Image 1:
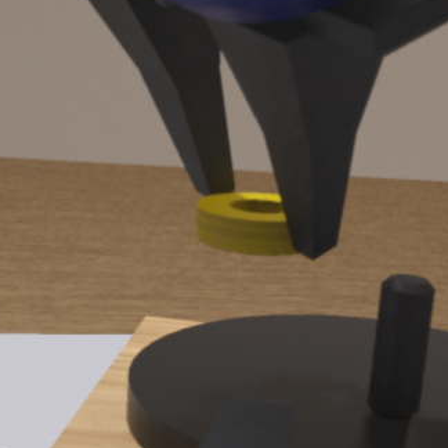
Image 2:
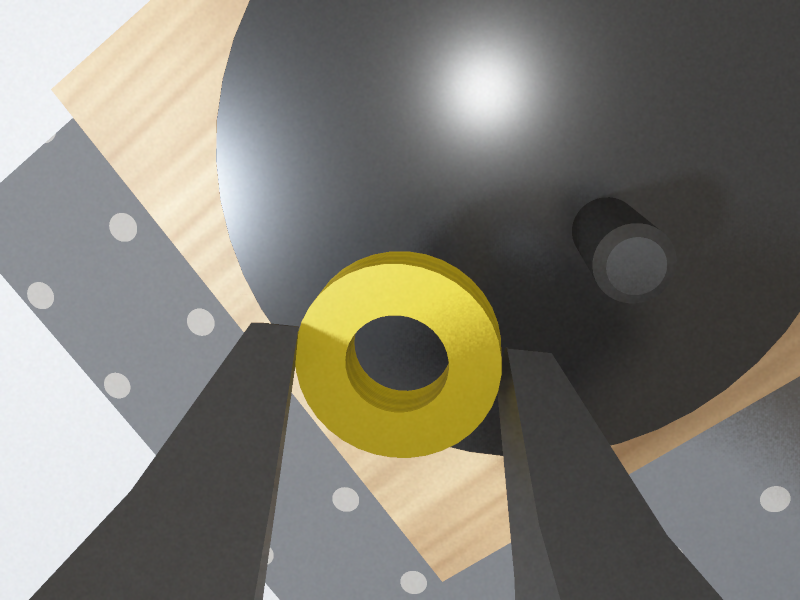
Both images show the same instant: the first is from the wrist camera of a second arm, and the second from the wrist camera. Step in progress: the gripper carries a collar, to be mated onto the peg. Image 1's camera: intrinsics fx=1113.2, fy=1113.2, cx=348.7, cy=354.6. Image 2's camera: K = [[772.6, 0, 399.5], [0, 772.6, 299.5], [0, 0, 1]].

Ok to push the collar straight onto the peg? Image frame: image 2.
Not yet. Move the collar 35.0 mm right and 6.0 mm to the near side. Then slide it straight on.
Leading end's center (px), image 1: (259, 239)
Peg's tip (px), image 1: (409, 279)
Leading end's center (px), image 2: (402, 345)
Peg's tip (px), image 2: (636, 266)
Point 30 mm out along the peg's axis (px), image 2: (689, 328)
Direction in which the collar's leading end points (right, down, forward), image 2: [0.12, -0.29, 0.95]
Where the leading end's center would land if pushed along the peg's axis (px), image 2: (404, 339)
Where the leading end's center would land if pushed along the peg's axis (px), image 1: (258, 251)
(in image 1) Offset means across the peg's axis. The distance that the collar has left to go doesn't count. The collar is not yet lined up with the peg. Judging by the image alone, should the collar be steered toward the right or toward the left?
Toward the right
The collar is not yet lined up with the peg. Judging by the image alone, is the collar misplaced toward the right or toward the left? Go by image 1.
Toward the left
